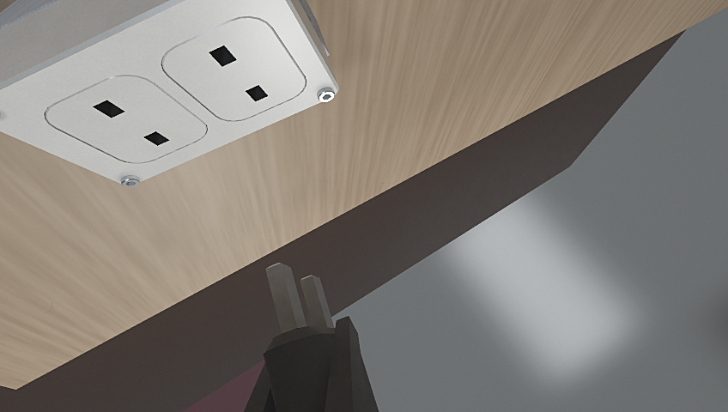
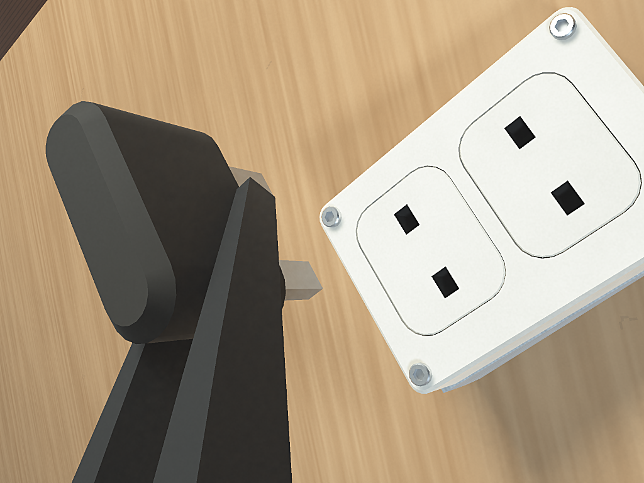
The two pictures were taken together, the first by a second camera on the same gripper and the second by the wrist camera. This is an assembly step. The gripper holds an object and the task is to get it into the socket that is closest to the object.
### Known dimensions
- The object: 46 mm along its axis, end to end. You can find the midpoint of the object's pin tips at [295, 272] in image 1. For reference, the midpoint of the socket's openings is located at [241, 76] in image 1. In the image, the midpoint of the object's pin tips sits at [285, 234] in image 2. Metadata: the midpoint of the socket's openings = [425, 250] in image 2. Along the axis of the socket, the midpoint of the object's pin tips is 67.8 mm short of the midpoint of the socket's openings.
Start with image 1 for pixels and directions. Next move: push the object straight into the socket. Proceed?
Yes. It's lined up and straight, so push it straight in.
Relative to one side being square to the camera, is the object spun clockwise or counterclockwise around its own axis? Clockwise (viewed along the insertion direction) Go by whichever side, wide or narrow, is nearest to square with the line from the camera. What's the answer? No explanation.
counterclockwise
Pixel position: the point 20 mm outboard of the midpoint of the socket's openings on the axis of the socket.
[255, 126]
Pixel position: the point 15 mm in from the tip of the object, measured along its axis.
[310, 327]
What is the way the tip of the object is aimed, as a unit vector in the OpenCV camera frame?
[-0.32, -0.87, 0.36]
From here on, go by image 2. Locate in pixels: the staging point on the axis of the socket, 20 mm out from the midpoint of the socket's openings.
[393, 247]
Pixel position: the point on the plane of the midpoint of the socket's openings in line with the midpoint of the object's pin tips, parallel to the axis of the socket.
[425, 248]
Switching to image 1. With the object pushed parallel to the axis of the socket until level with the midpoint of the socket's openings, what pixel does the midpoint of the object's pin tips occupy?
[241, 77]
